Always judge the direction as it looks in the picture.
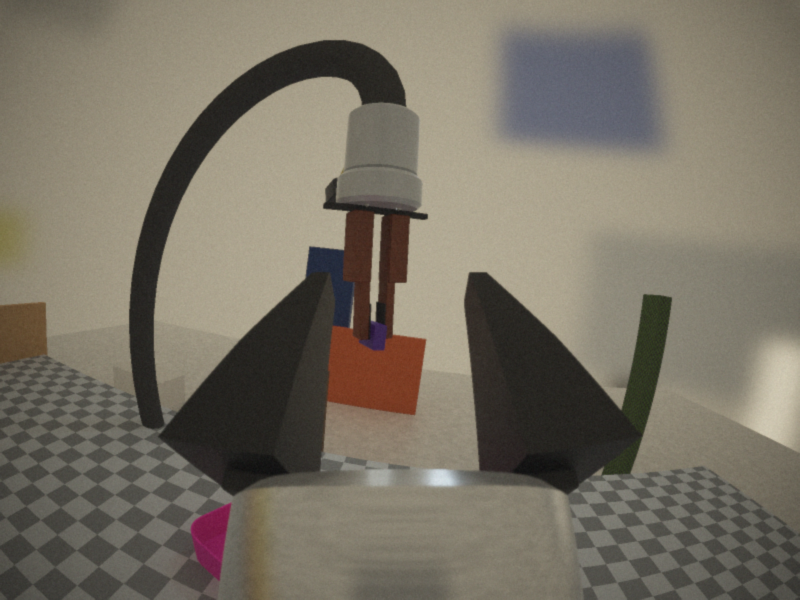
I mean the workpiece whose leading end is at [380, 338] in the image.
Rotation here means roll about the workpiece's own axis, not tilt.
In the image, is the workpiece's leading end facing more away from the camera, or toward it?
toward
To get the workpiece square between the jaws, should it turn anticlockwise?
yes
